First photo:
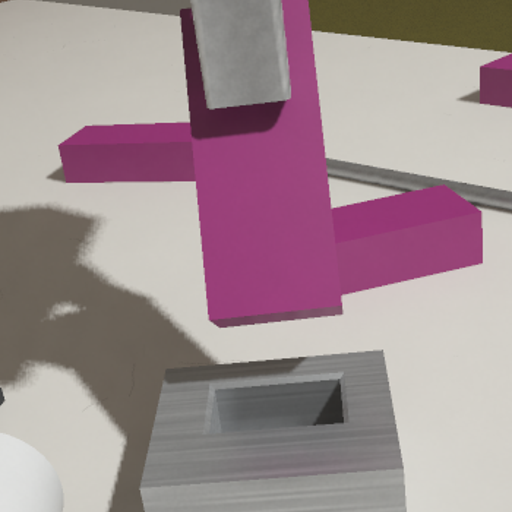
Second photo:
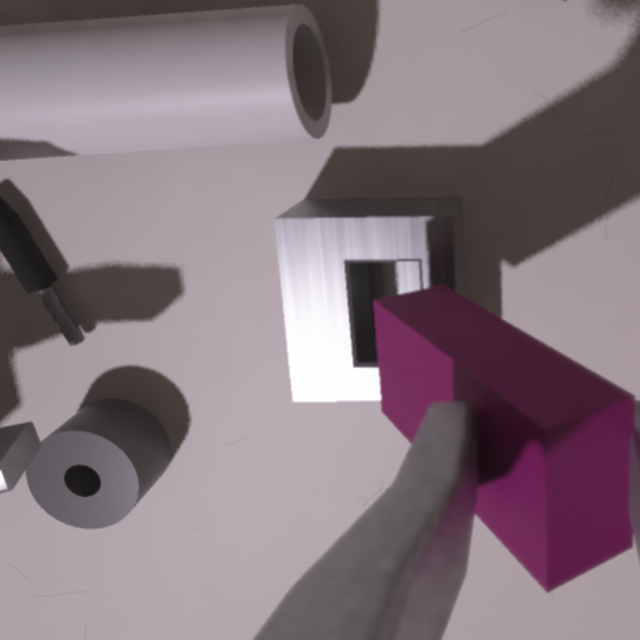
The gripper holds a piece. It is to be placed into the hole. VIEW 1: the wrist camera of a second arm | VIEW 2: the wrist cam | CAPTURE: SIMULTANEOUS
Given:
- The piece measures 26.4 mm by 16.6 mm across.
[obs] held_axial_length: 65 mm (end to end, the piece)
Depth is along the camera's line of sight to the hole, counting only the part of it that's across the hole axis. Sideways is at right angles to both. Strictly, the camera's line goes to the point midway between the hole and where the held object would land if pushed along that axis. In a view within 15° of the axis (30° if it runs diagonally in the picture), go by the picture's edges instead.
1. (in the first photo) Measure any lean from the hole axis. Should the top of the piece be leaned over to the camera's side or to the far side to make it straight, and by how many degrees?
To the camera's side, 34 degrees.
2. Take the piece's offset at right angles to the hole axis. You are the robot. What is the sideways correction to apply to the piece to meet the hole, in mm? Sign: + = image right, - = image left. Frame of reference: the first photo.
-2.7 mm
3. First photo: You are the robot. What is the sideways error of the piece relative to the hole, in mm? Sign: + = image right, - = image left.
+2.7 mm
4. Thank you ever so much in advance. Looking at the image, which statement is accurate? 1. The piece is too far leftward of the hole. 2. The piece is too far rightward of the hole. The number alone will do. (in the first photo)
2
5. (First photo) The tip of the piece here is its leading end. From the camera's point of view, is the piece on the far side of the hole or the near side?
The far side
